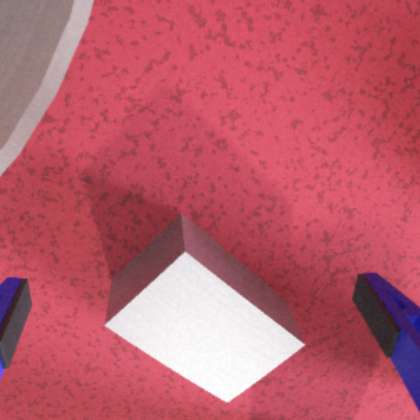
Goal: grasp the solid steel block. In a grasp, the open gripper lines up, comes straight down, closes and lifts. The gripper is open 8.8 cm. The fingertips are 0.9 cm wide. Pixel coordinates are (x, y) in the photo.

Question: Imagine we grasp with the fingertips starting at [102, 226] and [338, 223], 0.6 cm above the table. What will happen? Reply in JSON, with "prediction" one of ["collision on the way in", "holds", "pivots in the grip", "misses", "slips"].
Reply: {"prediction": "slips"}
